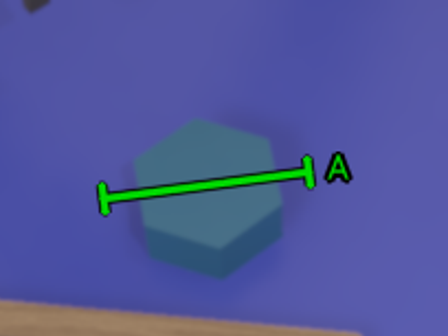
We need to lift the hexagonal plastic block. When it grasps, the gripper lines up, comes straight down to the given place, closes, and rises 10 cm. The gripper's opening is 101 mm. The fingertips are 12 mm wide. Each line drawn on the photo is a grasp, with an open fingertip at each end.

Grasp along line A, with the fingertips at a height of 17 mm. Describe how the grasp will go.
It's held firmly, and lifts cleanly.
